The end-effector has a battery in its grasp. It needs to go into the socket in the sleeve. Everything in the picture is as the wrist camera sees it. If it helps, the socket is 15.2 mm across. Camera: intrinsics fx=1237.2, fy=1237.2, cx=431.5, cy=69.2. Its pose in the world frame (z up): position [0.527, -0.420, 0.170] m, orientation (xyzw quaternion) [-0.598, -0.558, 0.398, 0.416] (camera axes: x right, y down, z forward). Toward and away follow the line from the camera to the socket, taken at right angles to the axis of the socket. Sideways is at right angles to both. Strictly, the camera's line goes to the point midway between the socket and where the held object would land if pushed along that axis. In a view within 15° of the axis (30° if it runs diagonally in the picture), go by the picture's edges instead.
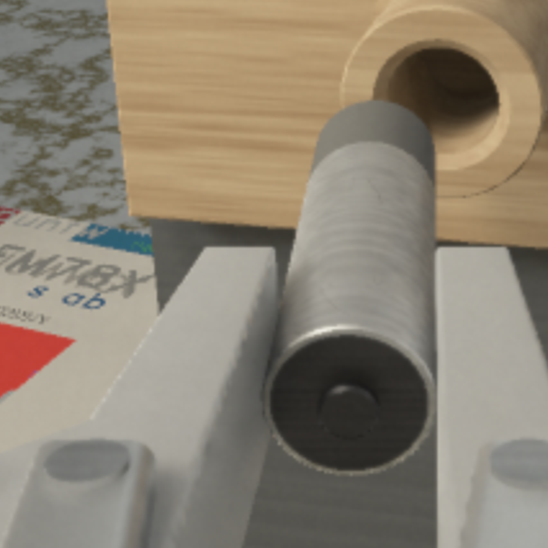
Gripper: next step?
Tilt the battery's back end 9 deg to the left and 5 deg further from the camera, pivoting on its tip. Shift the battery 4.3 mm to the right and 2.1 mm nearer to the camera. Then push it straight in.
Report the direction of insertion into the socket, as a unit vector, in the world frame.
[-0.97, 0.24, 0.00]
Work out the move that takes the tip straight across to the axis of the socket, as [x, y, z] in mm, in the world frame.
[1.2, 4.6, 0.0]
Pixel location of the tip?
[375, 155]
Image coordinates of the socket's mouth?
[440, 105]
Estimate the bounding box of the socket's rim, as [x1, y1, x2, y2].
[384, 51, 497, 158]
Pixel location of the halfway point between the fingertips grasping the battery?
[357, 325]
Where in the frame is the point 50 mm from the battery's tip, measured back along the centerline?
[349, 405]
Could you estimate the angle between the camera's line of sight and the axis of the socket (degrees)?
24 deg
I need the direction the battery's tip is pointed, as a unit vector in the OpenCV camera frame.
[0.00, -0.34, 0.94]
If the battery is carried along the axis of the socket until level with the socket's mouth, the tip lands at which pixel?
[405, 103]
